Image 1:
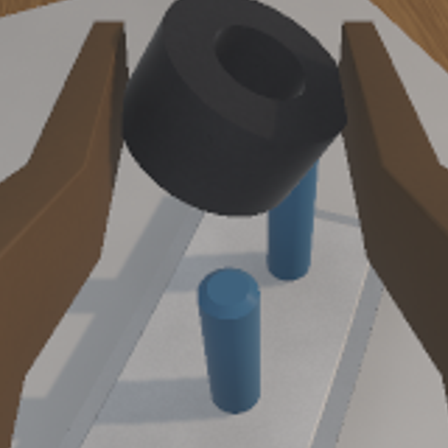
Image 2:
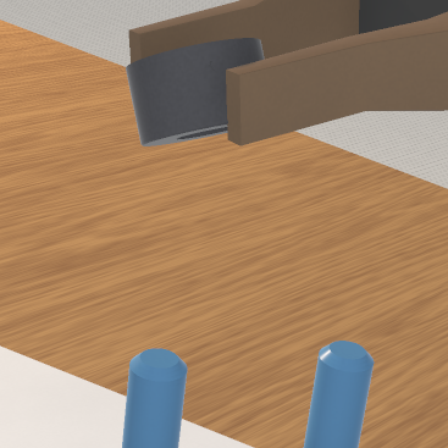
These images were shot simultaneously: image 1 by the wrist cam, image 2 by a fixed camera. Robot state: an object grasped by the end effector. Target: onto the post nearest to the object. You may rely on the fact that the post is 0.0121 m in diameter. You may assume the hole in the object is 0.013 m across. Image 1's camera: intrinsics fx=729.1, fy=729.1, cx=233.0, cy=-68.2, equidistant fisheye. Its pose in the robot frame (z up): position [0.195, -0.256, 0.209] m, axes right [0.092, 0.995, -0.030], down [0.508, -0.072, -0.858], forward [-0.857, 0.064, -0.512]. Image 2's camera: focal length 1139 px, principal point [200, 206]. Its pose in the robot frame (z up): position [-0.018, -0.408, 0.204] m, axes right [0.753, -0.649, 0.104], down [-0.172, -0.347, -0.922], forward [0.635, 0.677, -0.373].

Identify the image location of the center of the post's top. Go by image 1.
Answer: [227, 288]

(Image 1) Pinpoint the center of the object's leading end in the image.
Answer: [208, 137]

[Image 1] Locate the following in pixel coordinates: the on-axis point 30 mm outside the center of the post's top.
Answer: [221, 192]

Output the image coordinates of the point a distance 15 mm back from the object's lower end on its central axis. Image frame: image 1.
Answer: [259, 63]

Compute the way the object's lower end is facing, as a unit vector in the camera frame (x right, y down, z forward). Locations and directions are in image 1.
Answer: [-0.44, 0.78, 0.44]

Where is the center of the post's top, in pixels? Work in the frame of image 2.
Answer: [159, 358]

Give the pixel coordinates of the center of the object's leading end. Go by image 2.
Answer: [208, 132]

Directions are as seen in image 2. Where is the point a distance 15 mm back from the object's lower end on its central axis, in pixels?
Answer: [193, 56]

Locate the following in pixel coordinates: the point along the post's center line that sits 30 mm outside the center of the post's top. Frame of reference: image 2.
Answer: [173, 225]

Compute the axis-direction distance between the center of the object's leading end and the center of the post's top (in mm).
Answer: 49.2 mm

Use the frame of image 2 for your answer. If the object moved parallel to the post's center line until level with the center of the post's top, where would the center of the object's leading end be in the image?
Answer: [184, 354]

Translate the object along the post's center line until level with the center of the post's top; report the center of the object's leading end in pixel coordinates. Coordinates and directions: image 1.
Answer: [223, 313]

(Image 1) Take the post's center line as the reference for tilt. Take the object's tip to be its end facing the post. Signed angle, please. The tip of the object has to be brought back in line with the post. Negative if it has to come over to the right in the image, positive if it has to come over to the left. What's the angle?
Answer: -28°

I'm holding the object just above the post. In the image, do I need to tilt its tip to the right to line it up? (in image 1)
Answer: Yes

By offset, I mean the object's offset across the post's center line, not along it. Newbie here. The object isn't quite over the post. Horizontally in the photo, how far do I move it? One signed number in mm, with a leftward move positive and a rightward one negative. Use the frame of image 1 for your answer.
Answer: -1.3 mm

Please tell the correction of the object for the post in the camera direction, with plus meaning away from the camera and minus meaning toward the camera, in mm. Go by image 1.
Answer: +5.6 mm

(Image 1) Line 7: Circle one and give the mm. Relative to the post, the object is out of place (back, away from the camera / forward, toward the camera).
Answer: Forward, toward the camera, 5.6 mm
